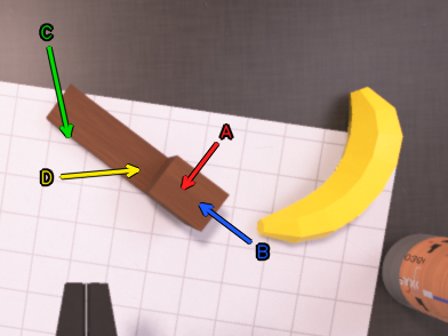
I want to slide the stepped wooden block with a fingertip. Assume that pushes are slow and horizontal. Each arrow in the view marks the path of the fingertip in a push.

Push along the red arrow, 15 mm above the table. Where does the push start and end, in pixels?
From [216, 144] to [183, 187]

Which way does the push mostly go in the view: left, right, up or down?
down

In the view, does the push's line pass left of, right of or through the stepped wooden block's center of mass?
Right of it

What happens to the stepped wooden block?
It slides, and turns clockwise by about 25° (seen from above).
